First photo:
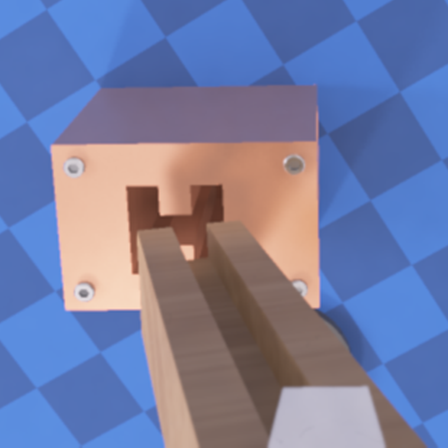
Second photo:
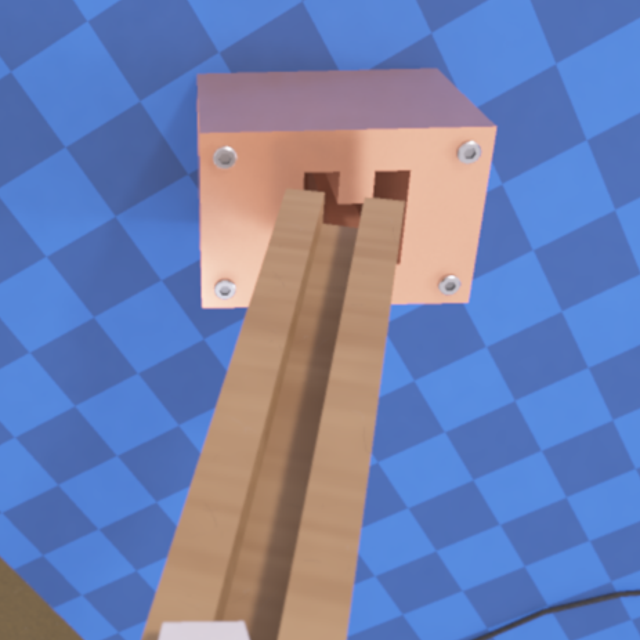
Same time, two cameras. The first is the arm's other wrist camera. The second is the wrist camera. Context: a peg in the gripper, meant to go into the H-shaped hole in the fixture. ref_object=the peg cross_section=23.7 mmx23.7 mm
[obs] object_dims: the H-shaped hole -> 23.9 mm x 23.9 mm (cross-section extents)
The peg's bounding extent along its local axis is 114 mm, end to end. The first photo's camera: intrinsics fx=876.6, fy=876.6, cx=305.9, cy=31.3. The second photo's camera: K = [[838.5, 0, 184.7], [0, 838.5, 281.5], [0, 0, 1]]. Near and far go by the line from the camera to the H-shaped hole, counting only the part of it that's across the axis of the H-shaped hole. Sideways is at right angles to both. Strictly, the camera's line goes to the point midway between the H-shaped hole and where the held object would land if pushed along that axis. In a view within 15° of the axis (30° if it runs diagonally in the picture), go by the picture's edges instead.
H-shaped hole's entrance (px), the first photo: [176, 230]
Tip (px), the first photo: [191, 276]
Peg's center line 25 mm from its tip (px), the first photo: [207, 311]
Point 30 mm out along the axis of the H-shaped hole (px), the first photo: [154, 291]
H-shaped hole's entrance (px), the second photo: [353, 219]
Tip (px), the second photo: [340, 241]
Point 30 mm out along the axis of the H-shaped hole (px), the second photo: [380, 282]
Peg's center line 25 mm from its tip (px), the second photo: [323, 320]
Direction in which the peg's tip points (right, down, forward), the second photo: [0.27, -0.63, 0.73]
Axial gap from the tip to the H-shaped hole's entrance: 17.7 mm
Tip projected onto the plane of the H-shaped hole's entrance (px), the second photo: [327, 207]
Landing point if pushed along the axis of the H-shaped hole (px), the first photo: [201, 241]

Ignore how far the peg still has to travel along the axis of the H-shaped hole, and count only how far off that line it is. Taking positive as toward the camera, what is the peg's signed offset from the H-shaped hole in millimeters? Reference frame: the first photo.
-1.0 mm

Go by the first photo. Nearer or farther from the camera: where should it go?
nearer

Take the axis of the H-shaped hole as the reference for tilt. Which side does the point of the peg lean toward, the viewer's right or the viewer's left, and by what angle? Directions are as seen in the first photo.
The viewer's left, 11°

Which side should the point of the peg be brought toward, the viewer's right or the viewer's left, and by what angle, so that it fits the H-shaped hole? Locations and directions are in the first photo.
The viewer's right, 11°

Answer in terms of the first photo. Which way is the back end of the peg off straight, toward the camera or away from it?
Toward the camera, by 16°.

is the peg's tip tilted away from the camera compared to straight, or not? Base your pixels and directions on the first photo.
yes
